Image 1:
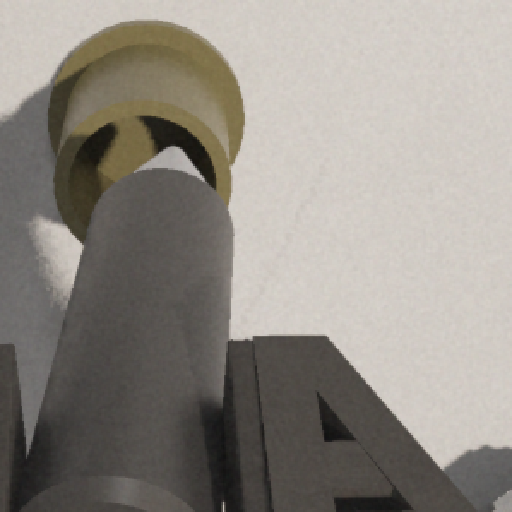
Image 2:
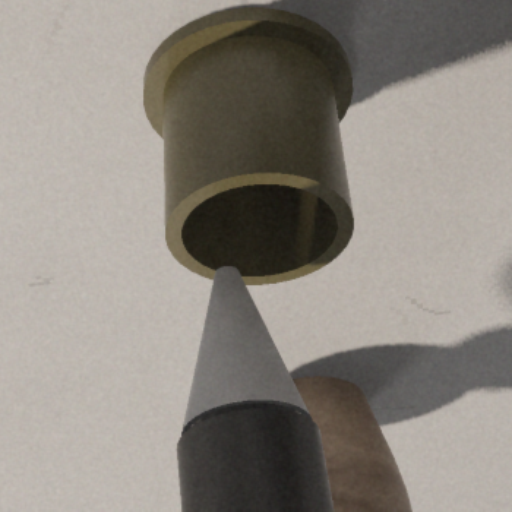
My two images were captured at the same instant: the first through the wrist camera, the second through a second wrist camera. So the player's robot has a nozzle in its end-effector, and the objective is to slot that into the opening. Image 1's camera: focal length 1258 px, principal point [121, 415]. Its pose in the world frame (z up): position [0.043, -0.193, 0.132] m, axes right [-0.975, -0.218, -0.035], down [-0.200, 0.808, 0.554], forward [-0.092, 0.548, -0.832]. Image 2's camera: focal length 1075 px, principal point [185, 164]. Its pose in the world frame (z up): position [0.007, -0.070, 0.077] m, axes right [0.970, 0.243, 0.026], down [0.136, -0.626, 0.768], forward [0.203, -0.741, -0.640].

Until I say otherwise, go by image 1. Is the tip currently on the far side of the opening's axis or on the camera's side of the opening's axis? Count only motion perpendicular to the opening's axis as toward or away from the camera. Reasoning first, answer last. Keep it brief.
Image 1: tip at [173, 157], opening at [142, 186]
Image 2: tip at [226, 272], opening at [259, 232]
Let g be the gap along the axis, d the offset away from image 1's camera, and s the offset to the right in image 1
s ≈ 2.8 mm
In image 1 it looks -2.8 mm out along the axis: 0.4 g + 0.92 d - 0.03 s = -2.8
In image 2 it looks 3.5 mm out along the axis: 0.81 g - 0.58 d - 0.08 s = 3.5
Solving: g = 1.9 mm, d = -3.8 mm
Answer: Camera's side

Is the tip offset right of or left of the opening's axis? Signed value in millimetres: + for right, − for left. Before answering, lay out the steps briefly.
Tip at [173, 157], opening at [142, 186]
Gap along the axis ≈ 1.8 mm
Pushed straight in, it lands at [173, 150]
Its miss has a component of 29.6 px right
Scale that way ≈ 10.42 px/mm
Offset = 29.6 / 10.42 = 2.8 mm
Answer: 2.8

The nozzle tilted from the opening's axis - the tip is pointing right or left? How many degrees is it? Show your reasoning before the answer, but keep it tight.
Tip at [173, 157]
50 mm back along its center line: [125, 471]
If it were straight, that would be at [172, 473]
The difference has a component of 46.7 px left
At about 16.42 px/mm, that's 46.7 / 16.42 = 2.8 mm
Its back end leans asin(2.8 / 50) = 3° that way, so its tip points right
Answer: Right, 3°

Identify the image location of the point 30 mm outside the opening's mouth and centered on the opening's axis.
[134, 343]

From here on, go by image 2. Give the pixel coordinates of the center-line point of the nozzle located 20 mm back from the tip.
[253, 477]

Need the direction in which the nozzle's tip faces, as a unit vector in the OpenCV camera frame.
[-0.08, -0.77, 0.64]

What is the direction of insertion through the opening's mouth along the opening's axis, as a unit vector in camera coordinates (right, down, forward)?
[-0.03, -0.77, 0.64]

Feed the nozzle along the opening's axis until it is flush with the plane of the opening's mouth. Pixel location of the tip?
[225, 256]
